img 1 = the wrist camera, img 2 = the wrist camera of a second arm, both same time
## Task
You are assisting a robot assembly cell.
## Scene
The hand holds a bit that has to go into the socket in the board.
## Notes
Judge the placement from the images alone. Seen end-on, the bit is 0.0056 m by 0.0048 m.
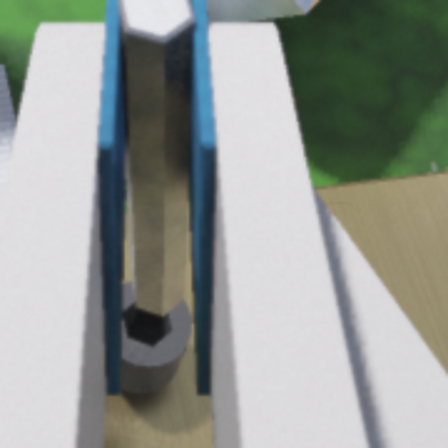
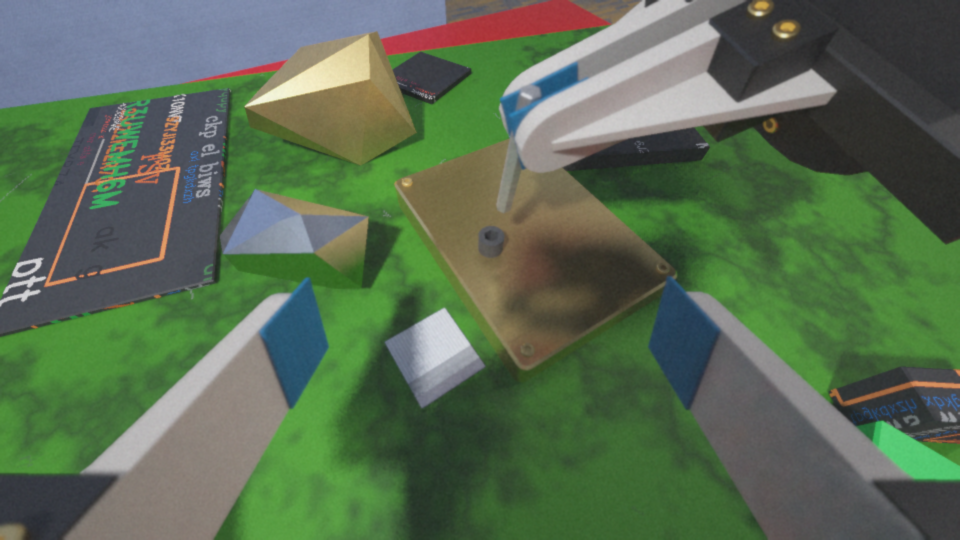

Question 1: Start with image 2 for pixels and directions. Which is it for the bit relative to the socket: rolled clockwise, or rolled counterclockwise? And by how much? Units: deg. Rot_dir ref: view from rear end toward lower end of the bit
Clockwise, 1 degree
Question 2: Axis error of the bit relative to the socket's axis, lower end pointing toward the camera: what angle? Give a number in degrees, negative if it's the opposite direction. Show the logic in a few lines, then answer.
If it were straight, the bit would be seen about 45° from end-on
It's seen about 39° from end-on
Its rear end leans 45 - 39 = 6° toward the camera, so its lower end points away from the camera
Final answer: -6
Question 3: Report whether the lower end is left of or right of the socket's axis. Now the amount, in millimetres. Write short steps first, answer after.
Lower end at [503, 207], socket at [491, 235]
Gap along the axis ≈ 14.9 mm
Pushed straight in, it lands at [500, 235]
Its miss has a component of 9.1 px right
Scale that way ≈ 2.59 px/mm
Offset = 9.1 / 2.59 = 3.5 mm
Final answer: Right, 3.5 mm
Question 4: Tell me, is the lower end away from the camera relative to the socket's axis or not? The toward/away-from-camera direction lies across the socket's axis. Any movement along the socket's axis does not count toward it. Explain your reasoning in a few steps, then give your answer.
Image 2: lower end at [503, 207], socket at [491, 235]
Image 1: lower end at [157, 290], socket at [147, 321]
Let g be the gap along the axis, d the offset away from image 2's camera, and s the offset to the right in image 2
s ≈ 3.5 mm
In image 2 it looks 10.1 mm out along the axis: 0.65 g + 0.76 d - 0.02 s = 10.1
In image 1 it looks 0.1 mm across the axis (right is positive): 0.99 d - 0.15 s = 0.1
Solving: g = 14.9 mm, d = 0.6 mm
Final answer: Yes
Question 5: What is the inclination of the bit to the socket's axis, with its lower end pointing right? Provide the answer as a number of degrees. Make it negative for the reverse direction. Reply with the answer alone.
-4
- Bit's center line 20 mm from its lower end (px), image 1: [157, 190]
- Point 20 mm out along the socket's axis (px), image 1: [173, 234]
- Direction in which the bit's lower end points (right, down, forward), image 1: [0.02, 0.65, 0.76]
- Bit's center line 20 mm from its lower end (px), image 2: [513, 166]
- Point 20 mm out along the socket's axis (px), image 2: [494, 197]
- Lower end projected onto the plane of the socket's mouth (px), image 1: [139, 351]
